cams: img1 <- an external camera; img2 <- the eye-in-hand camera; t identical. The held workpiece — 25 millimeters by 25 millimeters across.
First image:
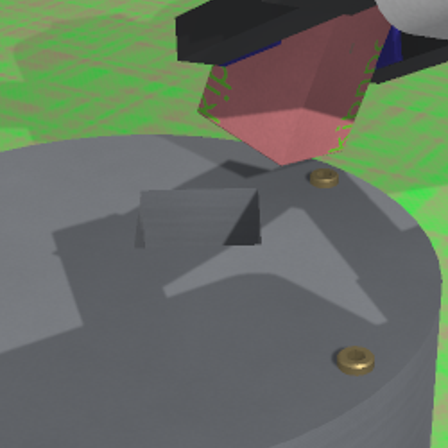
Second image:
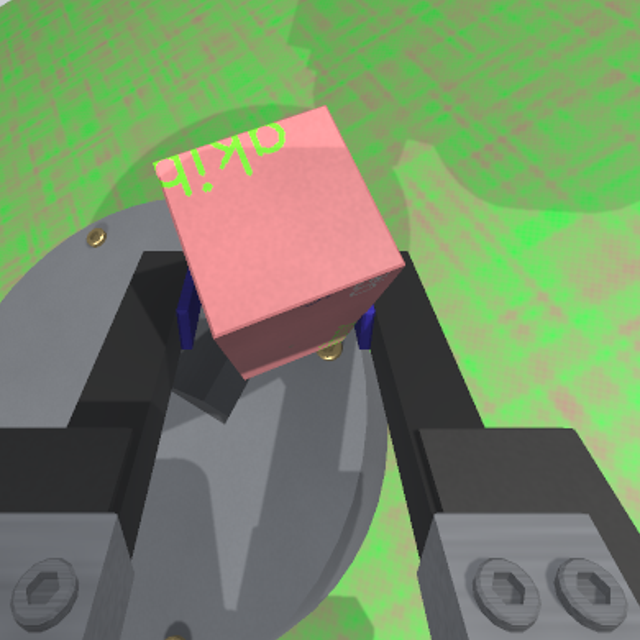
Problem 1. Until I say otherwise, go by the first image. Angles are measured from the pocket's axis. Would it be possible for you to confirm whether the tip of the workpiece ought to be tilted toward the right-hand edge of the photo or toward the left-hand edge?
It ought to be tilted toward the right-hand edge.
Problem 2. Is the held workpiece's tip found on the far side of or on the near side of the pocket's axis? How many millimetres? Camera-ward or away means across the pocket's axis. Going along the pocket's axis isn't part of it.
far side, 15.9 mm
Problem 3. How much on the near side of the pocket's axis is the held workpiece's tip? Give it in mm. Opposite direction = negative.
-15.9
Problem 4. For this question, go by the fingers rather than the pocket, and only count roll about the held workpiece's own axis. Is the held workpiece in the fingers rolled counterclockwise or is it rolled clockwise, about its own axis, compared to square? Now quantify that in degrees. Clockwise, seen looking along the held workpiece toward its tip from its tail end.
counterclockwise, 21 degrees
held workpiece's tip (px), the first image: x=270, y=132
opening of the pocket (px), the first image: x=198, y=216
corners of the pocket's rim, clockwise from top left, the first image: x=141, y=190, x=258, y=187, x=261, y=244, x=133, y=248
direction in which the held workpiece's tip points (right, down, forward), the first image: [-0.34, 0.84, 0.43]
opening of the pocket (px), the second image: x=211, y=355
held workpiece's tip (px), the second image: x=275, y=312
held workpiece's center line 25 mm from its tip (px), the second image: x=274, y=286
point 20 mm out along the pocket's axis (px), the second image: x=177, y=333
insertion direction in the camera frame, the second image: [0.30, 0.45, 0.84]
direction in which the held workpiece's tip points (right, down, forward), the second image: [0.00, 0.33, 0.94]
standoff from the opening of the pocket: 12.8 mm
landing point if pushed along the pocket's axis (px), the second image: x=289, y=328
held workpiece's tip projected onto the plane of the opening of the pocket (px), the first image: x=271, y=182
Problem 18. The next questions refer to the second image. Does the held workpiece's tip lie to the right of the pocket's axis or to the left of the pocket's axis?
right
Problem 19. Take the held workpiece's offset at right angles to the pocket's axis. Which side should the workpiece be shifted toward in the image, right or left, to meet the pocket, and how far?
Left, 22.3 mm
